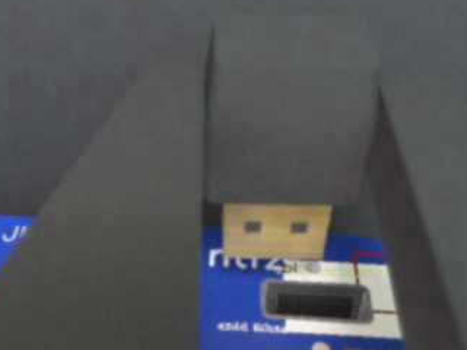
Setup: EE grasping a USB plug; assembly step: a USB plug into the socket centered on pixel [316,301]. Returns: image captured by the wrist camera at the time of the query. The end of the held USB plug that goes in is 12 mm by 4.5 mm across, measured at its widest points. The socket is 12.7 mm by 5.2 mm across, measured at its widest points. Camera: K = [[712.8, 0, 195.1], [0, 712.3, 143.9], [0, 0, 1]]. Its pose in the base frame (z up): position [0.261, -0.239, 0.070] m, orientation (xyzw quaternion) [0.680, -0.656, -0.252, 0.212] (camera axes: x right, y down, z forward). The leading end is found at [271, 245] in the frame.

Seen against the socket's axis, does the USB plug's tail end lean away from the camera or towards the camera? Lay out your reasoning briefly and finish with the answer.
If it were straight, the USB plug would be seen about 44° from end-on
It's seen about 41° from end-on
Its tail end leans 44 - 41 = 3° towards the camera, so its leading end points away from the camera
Answer: Towards

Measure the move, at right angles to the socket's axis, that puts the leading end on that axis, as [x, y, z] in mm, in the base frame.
[0.0, -6.2, 2.2]

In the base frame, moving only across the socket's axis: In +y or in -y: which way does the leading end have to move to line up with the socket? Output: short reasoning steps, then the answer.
Move right ≈ 6.4 mm, along [0.00, -0.99, 0.15]
Move away from the camera ≈ -1.3 mm, along [0.00, -0.15, -0.99]
y: 6.4 × -0.99 + -1.3 × -0.15 = -6.1 mm
Answer: -y

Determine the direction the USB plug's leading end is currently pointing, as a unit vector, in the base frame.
[-1.00, -0.01, -0.05]

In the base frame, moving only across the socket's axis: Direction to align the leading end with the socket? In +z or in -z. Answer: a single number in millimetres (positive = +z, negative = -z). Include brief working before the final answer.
Move right ≈ 6.4 mm, along [0.00, -0.99, 0.15]
Move away from the camera ≈ -1.3 mm, along [0.00, -0.15, -0.99]
z: 6.4 × 0.15 + -1.3 × -0.99 = 2.2 mm
Answer: 2.2

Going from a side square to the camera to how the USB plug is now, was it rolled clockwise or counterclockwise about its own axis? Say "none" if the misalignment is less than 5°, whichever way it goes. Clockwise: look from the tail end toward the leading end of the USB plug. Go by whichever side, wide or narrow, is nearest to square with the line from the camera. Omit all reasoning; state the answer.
Counterclockwise

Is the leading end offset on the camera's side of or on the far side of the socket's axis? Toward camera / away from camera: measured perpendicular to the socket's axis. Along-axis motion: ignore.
Far side

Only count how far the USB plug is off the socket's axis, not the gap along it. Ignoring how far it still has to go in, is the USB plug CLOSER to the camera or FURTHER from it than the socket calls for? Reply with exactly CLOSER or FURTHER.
FURTHER

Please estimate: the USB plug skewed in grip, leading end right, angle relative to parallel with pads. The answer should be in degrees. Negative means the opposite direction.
0

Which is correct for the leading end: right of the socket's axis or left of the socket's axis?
Left

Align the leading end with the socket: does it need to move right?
Yes
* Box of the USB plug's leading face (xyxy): [222, 230, 322, 260]
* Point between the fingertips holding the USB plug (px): [284, 94]
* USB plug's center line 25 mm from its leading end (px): [289, 78]
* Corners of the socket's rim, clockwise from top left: [265, 282], [364, 288], [369, 321], [265, 314]
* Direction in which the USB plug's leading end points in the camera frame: [0.00, 0.75, 0.66]
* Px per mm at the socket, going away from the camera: 6.2
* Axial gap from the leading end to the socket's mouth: 7.3 mm
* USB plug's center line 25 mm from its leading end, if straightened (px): [291, 72]
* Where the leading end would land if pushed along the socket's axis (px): [266, 284]
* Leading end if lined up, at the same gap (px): [323, 261]
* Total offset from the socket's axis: 6.6 mm
